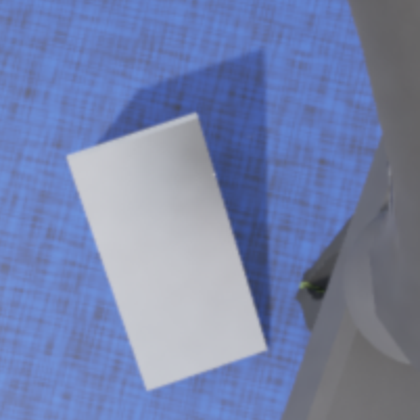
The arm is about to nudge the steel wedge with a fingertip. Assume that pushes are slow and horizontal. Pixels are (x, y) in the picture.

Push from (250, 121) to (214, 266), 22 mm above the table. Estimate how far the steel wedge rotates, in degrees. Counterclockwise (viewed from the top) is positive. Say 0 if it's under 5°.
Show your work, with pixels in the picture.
In the picture, it goes mostly down.
The center of mass is at (159, 225).
The push's line passes right of the center of mass.
Pushing down, right of the center of mass, turns it clockwise.
Answer: -18
